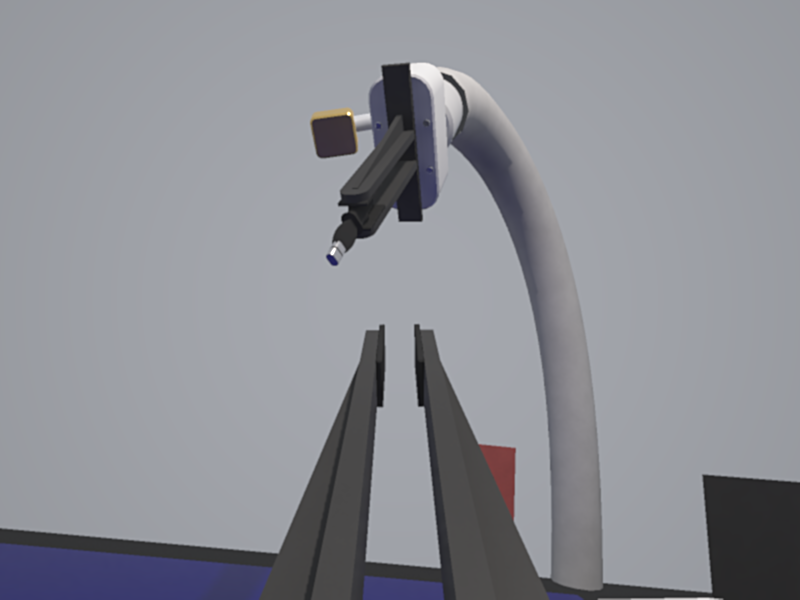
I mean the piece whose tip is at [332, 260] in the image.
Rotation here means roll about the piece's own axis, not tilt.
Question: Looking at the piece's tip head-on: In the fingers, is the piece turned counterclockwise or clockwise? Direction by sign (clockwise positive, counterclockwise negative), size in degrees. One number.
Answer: -23
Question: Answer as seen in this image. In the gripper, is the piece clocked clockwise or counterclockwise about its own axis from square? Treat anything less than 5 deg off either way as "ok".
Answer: Counterclockwise
